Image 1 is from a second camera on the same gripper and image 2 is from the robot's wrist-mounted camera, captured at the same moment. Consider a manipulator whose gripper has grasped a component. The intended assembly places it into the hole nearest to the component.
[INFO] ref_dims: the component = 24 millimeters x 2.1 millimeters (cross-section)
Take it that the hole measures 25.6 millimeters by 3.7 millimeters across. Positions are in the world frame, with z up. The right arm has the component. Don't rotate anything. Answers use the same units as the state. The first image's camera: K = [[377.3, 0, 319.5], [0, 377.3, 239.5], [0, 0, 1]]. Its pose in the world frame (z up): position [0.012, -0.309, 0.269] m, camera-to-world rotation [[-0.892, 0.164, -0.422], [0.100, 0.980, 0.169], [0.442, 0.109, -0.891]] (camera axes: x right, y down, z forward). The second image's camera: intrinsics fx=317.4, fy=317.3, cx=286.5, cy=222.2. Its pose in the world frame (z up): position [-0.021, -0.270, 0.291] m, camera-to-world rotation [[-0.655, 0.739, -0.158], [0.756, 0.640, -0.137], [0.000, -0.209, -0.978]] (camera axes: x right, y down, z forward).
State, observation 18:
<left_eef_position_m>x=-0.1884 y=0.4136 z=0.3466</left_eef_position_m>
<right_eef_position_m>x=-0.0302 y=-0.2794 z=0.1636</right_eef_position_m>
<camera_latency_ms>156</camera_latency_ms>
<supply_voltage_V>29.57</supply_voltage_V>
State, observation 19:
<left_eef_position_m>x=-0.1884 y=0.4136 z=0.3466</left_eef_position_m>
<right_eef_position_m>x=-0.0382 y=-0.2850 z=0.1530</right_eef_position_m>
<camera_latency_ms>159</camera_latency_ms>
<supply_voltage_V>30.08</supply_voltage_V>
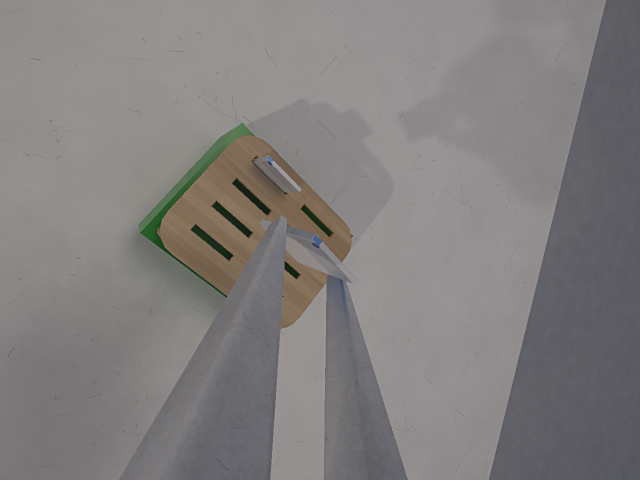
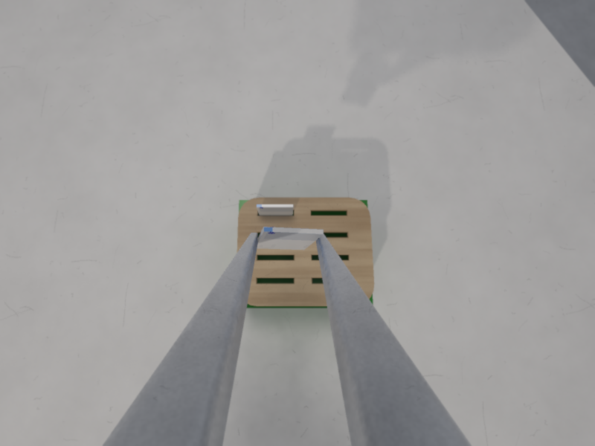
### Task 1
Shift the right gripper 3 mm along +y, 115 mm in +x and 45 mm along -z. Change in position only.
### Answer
x=0.1150 y=0.0030 z=-0.0450
